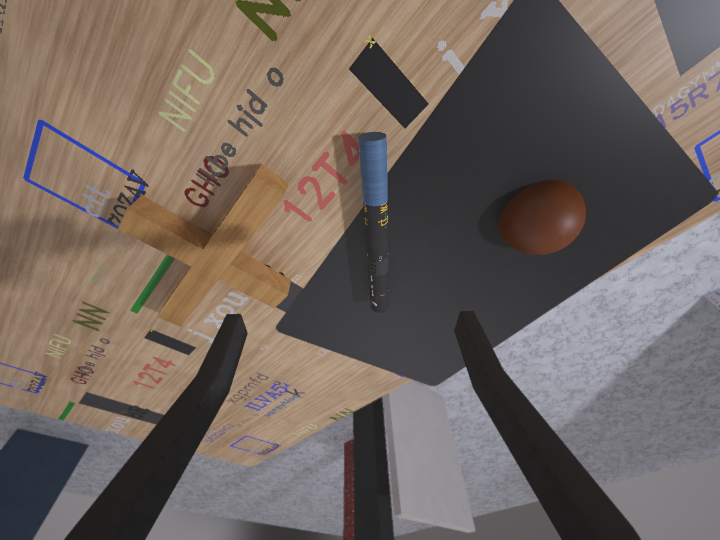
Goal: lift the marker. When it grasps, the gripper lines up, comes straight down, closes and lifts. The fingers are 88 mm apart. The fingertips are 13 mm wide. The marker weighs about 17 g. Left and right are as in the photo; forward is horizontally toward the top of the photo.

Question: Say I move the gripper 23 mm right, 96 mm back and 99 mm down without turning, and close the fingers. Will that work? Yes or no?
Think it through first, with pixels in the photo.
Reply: Open fingertips: (328, 306) and (430, 305)
Their height above the table: 8 mm
Way in: clear.
The fingers overlap it by 8 mm from their tips.
Width at the pads: 15 mm
Once gripped, the pads press on it about 5° from head-on.
Weight: about 17 g
Center of mass: (376, 237), 68 mm horizontally from the middle of where it's gripped
The pads can hold that.
Answer: Yes

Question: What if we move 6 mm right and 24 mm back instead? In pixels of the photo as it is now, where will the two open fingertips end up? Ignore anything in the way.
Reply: (270, 357) and (459, 354)

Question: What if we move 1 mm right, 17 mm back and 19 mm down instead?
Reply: (264, 316) and (441, 314)

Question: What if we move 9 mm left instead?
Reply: (222, 324) and (435, 321)

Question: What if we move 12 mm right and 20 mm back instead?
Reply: (283, 352) and (474, 349)

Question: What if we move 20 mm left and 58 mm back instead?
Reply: (232, 396) and (398, 392)

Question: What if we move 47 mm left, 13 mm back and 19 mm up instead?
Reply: (117, 386) and (344, 382)

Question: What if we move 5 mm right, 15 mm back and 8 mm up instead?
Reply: (260, 362) and (466, 359)

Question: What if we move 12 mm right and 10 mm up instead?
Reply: (269, 343) and (494, 340)
